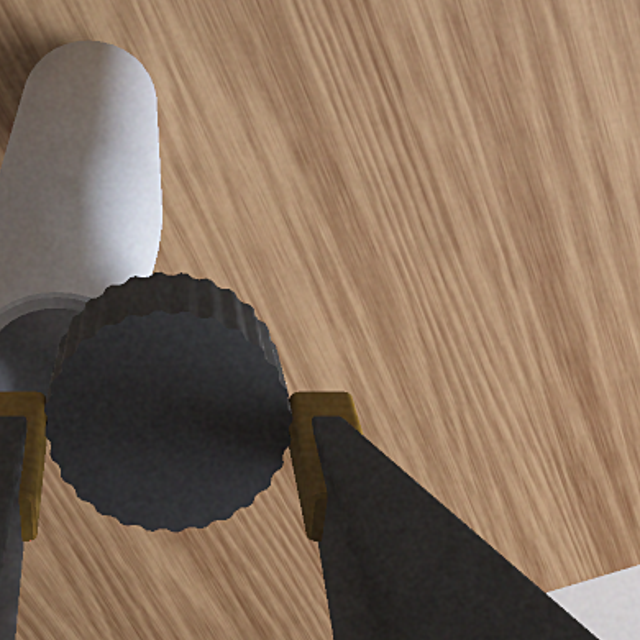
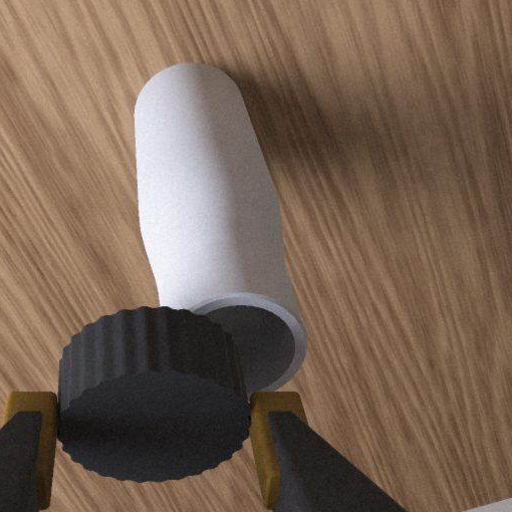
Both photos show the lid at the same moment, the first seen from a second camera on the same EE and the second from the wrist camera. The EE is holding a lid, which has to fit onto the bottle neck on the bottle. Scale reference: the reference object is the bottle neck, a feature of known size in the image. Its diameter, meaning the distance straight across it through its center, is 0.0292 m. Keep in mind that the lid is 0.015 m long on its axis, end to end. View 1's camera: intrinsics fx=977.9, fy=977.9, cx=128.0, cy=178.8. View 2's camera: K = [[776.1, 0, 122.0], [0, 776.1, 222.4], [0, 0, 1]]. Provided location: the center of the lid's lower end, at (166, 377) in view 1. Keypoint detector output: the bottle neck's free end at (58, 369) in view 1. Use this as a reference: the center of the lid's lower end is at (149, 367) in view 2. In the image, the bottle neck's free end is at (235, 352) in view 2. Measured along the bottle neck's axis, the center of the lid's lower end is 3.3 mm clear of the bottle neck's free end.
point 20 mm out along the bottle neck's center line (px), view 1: (49, 453)
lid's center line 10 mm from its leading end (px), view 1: (167, 408)
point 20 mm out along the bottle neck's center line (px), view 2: (250, 425)
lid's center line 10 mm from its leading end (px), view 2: (152, 409)
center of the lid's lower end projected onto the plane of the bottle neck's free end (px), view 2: (149, 356)
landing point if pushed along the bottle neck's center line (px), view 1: (166, 365)
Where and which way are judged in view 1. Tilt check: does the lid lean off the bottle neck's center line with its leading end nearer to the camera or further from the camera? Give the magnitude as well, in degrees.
further, 10°
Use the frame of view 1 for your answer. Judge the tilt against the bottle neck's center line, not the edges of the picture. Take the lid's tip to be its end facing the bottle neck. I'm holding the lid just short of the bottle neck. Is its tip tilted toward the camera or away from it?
Away from the camera.
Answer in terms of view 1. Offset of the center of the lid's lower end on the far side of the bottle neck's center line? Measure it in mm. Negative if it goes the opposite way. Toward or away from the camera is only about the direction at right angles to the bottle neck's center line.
-1.7
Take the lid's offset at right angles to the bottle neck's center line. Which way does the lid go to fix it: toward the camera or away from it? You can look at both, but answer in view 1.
Away from the camera, 1.7 mm.
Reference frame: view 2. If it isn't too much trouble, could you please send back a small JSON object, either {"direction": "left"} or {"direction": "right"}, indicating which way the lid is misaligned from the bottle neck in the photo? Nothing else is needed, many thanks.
{"direction": "left"}
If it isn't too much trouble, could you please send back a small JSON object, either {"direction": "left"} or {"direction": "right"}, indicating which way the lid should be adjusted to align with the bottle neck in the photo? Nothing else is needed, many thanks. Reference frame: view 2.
{"direction": "right"}
